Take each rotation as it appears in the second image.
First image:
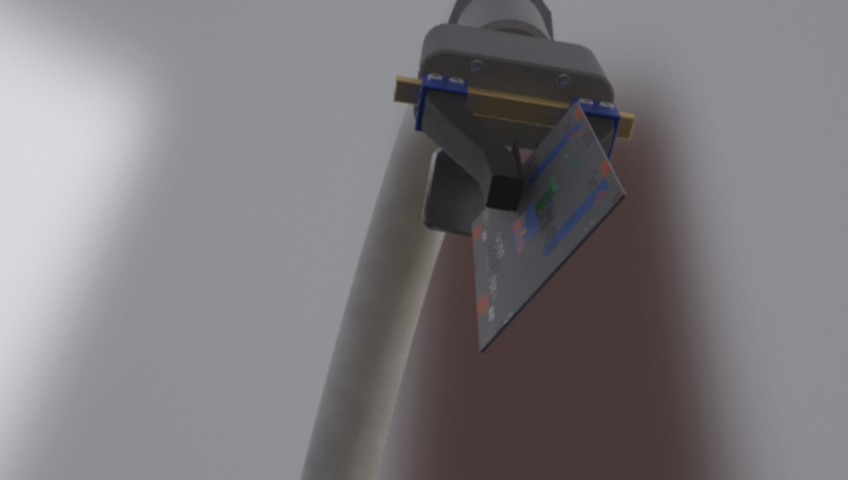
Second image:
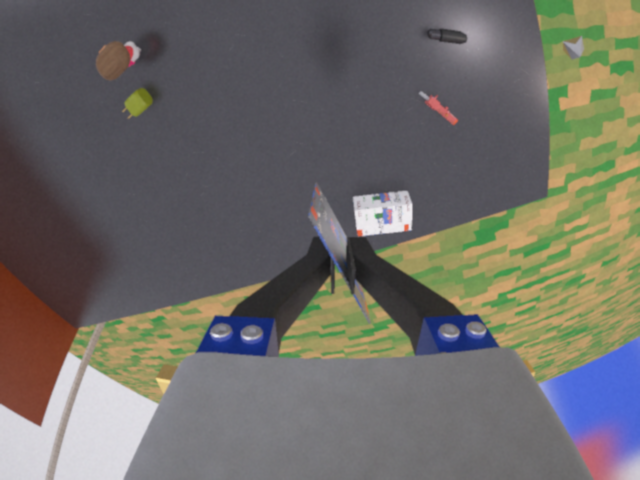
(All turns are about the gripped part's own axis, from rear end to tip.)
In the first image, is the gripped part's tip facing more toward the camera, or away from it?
Toward
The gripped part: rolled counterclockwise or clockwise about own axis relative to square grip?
Counterclockwise
